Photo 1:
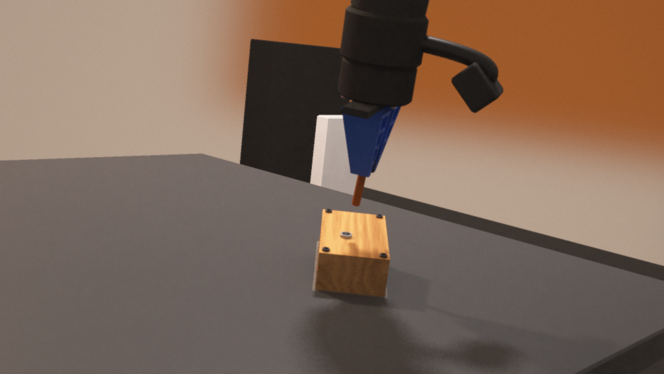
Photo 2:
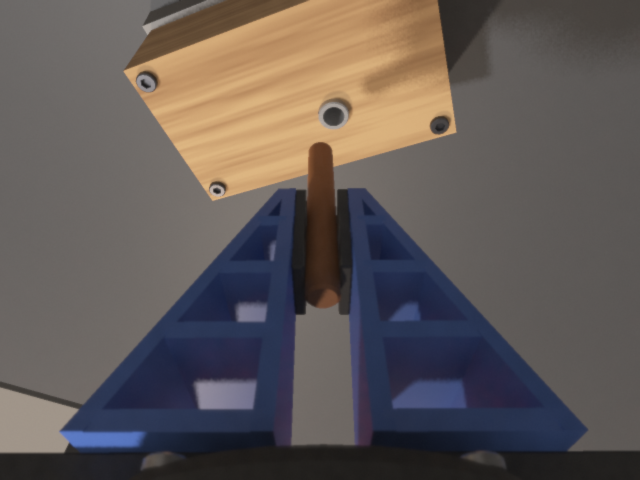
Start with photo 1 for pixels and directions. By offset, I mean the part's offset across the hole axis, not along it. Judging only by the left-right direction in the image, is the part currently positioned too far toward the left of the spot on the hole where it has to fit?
No
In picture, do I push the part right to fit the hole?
No
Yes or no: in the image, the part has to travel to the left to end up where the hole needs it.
Yes
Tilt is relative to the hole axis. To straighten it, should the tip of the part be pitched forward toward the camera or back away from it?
The tip should be pitched forward toward the camera.
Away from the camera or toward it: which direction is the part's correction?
Toward the camera.
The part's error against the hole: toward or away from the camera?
Away
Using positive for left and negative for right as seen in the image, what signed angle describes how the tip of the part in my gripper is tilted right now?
5°
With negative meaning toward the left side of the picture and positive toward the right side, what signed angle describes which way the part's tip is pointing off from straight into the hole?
-5°
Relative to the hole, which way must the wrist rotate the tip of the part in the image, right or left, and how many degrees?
Right, 5 degrees
